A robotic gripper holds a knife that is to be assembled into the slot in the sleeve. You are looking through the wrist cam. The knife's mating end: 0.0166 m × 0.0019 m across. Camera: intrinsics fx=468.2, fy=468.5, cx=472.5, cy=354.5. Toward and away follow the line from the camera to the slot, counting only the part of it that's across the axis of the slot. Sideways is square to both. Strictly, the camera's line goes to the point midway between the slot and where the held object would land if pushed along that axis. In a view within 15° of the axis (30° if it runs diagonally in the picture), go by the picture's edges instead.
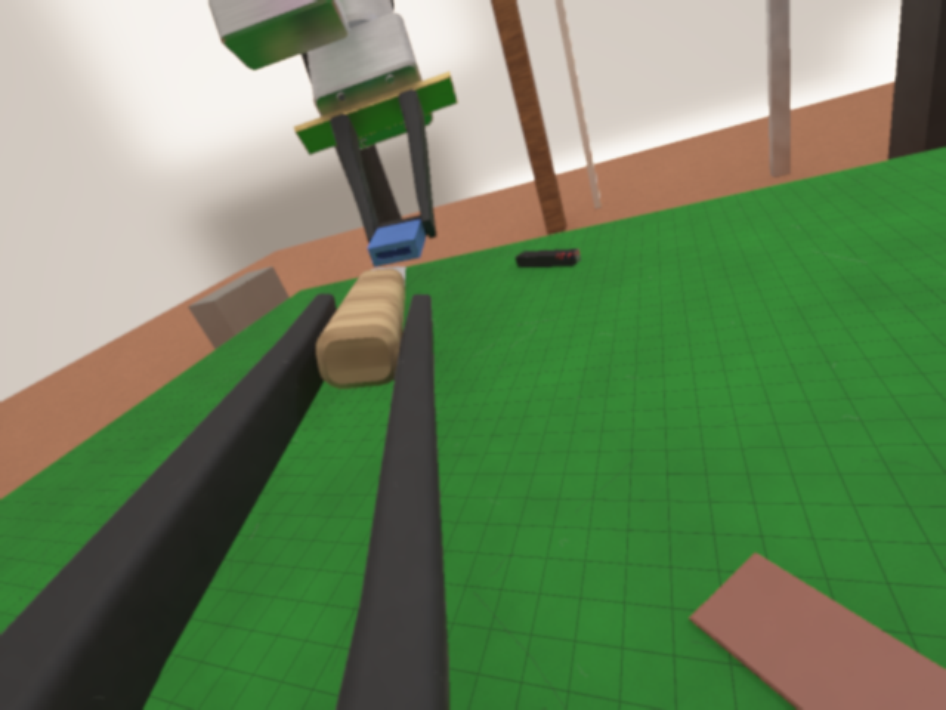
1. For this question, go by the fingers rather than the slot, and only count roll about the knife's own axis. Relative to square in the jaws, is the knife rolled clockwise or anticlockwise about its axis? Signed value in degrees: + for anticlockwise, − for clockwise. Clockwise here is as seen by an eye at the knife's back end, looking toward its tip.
+3
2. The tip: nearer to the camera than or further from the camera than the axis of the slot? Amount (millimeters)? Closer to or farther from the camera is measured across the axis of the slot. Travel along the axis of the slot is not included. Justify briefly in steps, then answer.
Tip at (388, 268), slot at (393, 253)
Gap along the axis ≈ 24.7 mm
Pushed straight in, it lands at (396, 248)
Its miss has a component of 5.3 px nearer to the camera
Scale that way ≈ 1.77 px/mm
Offset = 5.3 / 1.77 = 3.0 mm
Answer: Nearer, 3.0 mm
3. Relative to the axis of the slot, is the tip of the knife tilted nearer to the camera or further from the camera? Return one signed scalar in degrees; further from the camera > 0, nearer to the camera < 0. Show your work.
If it were straight, the knife would be seen about 26° from end-on
It's seen about 8° from end-on
Its back end leans 26 - 8 = 18° nearer to the camera, so its tip points further from the camera
Answer: +18
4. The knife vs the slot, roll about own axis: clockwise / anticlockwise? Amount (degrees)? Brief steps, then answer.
Across its tip, its midline runs from (378, 269) to (397, 267)
Matched to the slot, that would run from (379, 270) to (397, 265)
So it's rolled about 10° clockwise
Answer: Clockwise, 10 deg
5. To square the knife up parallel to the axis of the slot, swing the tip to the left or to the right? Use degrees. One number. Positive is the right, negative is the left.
+1
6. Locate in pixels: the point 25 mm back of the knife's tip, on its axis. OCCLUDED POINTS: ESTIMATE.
(385, 276)
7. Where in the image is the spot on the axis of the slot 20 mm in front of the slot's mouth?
(386, 269)
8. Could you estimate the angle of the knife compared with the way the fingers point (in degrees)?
18 deg
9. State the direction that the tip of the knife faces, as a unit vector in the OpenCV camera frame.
[-0.12, -0.31, 0.94]
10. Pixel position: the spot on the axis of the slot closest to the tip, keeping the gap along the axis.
(385, 273)
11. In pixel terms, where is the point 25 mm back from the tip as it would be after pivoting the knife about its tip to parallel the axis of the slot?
(378, 291)
